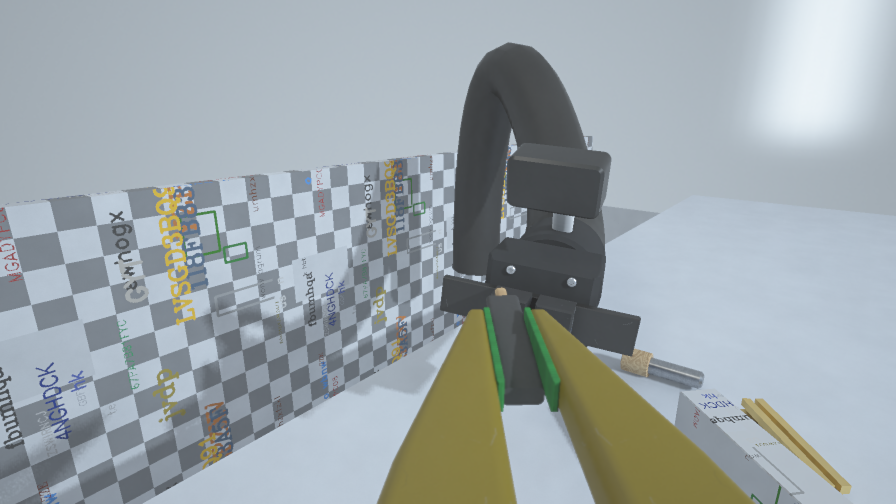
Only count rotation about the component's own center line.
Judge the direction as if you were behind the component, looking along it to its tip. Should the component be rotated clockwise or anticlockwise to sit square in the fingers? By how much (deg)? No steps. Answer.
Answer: Clockwise, 1°
